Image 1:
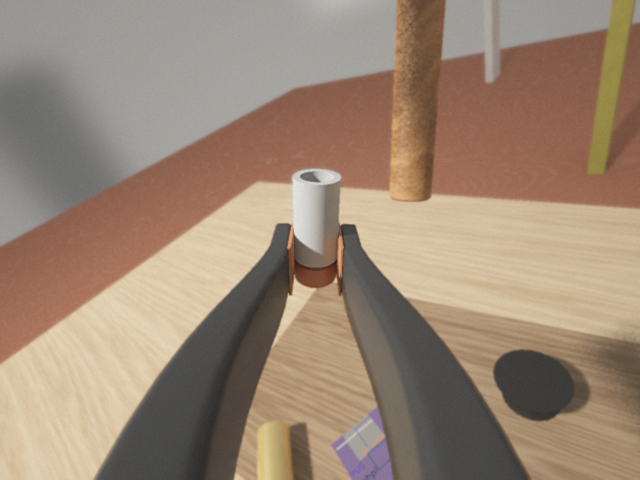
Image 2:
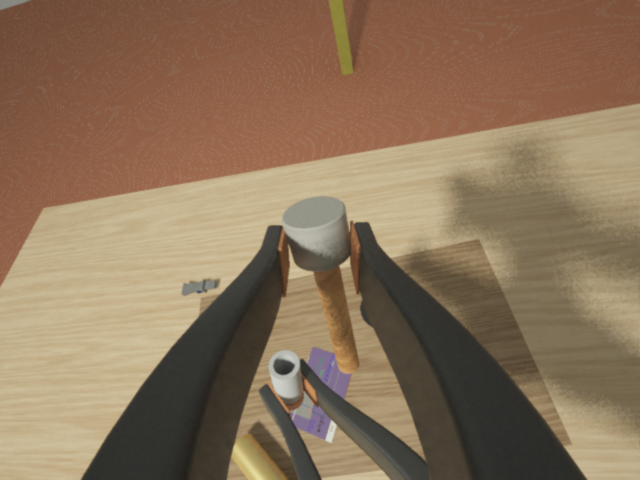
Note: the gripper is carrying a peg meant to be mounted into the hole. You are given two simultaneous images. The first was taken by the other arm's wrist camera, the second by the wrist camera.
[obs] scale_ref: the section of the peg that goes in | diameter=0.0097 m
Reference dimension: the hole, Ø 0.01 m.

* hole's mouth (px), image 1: x=316, y=176
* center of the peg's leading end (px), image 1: x=409, y=198
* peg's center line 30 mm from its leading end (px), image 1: x=417, y=60
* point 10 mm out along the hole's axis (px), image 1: x=317, y=141
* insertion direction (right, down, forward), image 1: [-0.02, 0.87, 0.49]
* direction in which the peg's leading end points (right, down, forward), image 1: [0.02, 0.96, 0.29]
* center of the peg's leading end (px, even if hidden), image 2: x=348, y=364
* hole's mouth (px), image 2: x=284, y=364
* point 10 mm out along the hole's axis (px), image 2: x=281, y=353
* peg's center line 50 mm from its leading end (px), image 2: x=329, y=281
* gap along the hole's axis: 1.1 mm
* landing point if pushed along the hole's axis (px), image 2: x=348, y=365
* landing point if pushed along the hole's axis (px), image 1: x=409, y=203

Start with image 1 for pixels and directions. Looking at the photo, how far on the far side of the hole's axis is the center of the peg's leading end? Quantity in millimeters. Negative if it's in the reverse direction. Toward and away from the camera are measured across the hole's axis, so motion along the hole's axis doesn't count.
-15.4

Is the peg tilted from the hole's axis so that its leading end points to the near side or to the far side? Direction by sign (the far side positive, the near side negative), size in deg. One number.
-12.2

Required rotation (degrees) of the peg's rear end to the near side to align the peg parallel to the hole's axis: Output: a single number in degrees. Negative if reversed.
12.2

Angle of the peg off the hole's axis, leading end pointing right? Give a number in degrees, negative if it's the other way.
3.9

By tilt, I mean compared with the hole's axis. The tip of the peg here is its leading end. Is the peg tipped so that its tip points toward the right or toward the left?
Its tip points toward the right.

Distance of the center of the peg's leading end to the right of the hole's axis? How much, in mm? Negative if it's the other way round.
24.7

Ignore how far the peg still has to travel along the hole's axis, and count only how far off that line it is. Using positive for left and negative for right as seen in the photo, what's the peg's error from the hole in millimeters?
-24.7 mm

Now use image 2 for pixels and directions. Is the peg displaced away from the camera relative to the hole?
No

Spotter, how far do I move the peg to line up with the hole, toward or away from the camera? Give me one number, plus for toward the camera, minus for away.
-3.1 mm

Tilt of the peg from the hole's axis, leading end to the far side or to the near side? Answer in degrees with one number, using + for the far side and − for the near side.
-9.3

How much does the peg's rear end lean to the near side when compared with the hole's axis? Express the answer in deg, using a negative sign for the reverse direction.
-9.3
